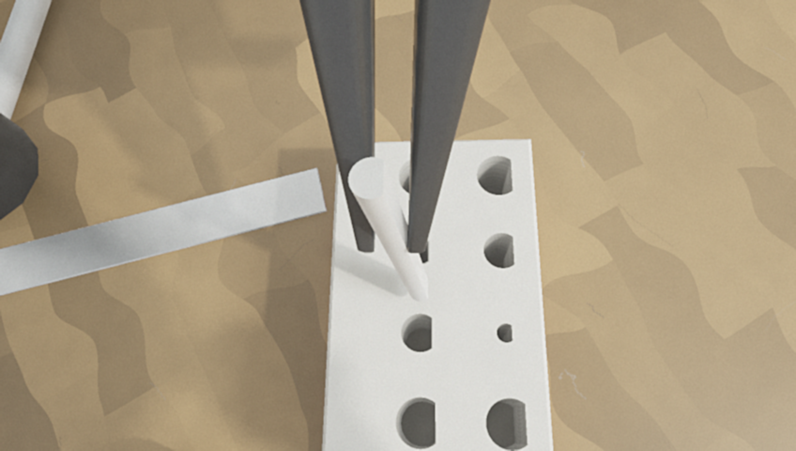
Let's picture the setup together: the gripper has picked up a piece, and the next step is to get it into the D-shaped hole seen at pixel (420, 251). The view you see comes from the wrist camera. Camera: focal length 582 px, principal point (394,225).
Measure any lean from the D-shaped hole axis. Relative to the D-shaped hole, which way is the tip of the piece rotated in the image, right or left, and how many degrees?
Right, 4.4 degrees
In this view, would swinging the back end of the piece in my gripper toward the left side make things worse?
Yes
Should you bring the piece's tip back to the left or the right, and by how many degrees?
The left, 4.4°
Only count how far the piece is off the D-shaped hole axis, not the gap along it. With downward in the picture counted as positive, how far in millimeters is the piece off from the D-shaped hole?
+14.5 mm
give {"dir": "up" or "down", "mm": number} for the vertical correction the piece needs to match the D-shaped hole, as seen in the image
{"dir": "up", "mm": 14.5}
